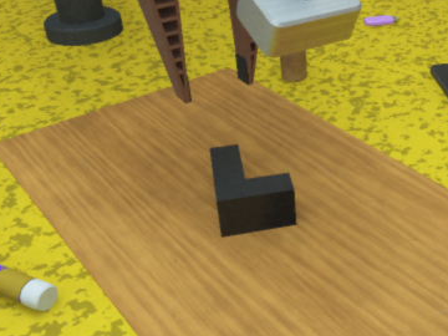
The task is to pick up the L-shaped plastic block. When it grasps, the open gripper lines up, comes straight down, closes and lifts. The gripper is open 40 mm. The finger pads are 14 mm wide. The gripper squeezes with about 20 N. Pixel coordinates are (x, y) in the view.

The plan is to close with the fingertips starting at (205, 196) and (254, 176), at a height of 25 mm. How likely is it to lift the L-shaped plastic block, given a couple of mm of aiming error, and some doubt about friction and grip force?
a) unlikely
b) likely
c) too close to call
b
